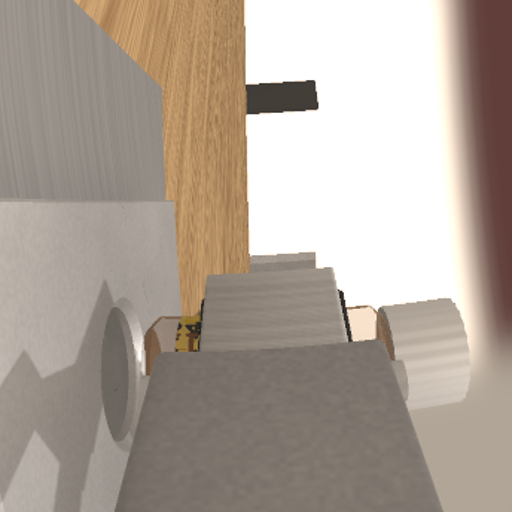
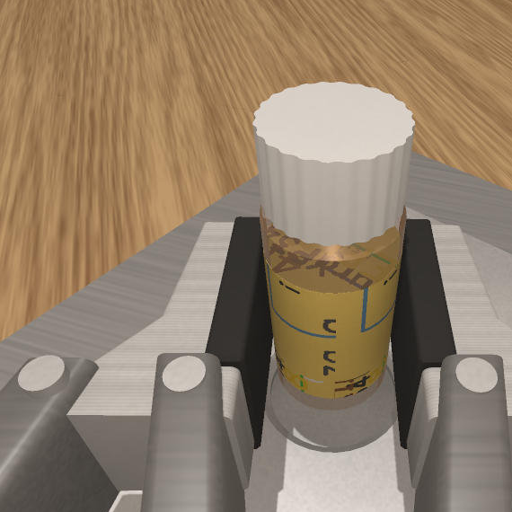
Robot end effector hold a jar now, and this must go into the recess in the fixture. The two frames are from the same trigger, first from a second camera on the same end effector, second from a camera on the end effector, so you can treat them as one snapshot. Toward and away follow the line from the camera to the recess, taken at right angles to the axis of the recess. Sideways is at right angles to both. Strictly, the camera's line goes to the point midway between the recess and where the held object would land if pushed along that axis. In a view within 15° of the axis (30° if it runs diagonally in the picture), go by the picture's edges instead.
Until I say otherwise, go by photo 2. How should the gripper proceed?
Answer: It's lined up and straight, so guide it straight in.
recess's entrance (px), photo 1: (126, 374)
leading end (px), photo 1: (152, 372)
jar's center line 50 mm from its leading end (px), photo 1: (441, 351)
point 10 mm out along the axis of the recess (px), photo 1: (182, 375)
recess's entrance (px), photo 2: (333, 383)
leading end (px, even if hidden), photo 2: (331, 367)
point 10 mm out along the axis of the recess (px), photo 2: (333, 353)
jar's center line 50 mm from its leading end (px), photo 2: (334, 132)
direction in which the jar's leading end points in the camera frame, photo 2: [-0.03, 0.72, 0.70]
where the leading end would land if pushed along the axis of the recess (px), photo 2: (331, 381)
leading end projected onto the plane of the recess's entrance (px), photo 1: (126, 371)
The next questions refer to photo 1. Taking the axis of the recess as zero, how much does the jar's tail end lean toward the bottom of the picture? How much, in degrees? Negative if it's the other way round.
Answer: 0
